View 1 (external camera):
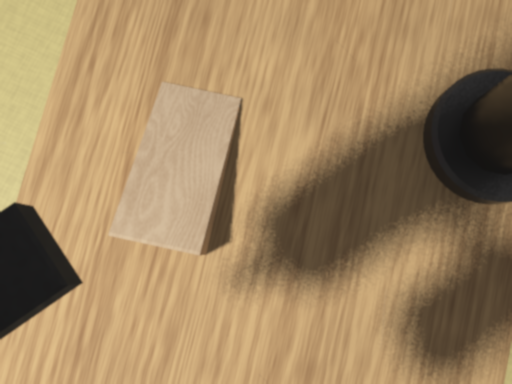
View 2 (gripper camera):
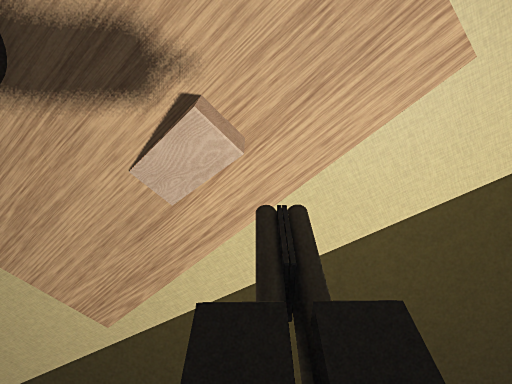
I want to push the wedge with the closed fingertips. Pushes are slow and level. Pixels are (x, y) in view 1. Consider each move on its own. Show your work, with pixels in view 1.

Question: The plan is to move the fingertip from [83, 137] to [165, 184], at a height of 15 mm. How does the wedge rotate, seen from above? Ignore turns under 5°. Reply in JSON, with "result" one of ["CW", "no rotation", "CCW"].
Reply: Center of mass: [175, 187]
Looking along the push, its line passes 2 mm right of the center of mass.
That leaves almost no lever to turn it.
Answer: {"result": "no rotation"}

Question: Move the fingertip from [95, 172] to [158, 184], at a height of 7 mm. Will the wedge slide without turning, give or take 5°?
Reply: Center of mass: [175, 187]
The line of the push goes through the center of mass.
That leaves almost no lever to turn it.
Answer: Yes
